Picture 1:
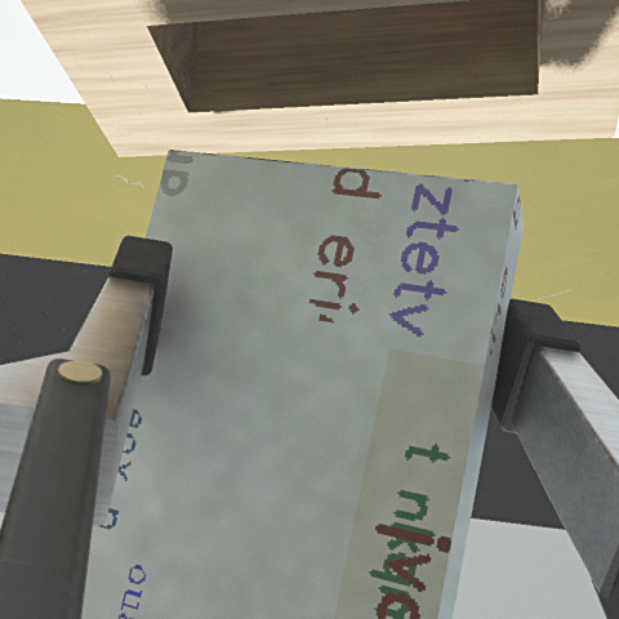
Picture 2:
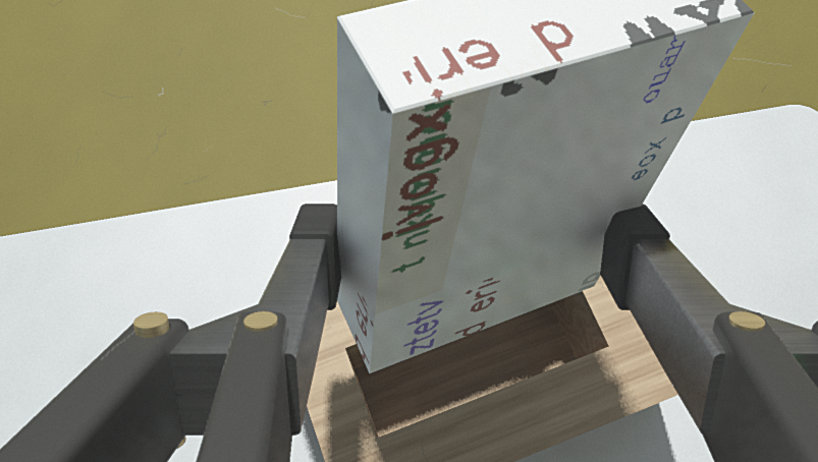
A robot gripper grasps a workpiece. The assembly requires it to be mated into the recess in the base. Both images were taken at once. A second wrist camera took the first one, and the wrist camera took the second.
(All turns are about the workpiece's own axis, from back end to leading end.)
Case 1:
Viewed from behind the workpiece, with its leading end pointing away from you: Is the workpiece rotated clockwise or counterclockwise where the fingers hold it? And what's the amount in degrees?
counterclockwise, 24.5°

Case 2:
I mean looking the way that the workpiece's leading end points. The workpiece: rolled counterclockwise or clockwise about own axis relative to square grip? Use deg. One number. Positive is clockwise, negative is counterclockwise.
-24.5

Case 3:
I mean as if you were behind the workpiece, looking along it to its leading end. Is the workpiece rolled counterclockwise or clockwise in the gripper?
counterclockwise
